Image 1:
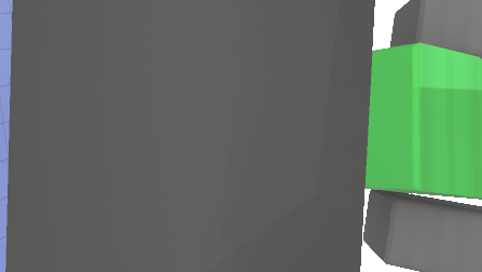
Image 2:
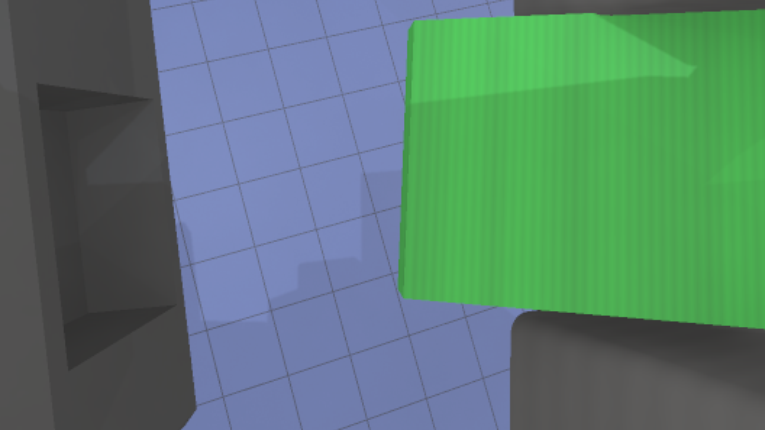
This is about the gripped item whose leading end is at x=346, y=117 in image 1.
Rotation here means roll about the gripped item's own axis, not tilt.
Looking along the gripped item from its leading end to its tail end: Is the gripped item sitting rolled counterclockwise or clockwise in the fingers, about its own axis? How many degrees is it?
8 degrees counterclockwise
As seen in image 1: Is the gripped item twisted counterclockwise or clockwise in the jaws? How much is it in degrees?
8 degrees counterclockwise
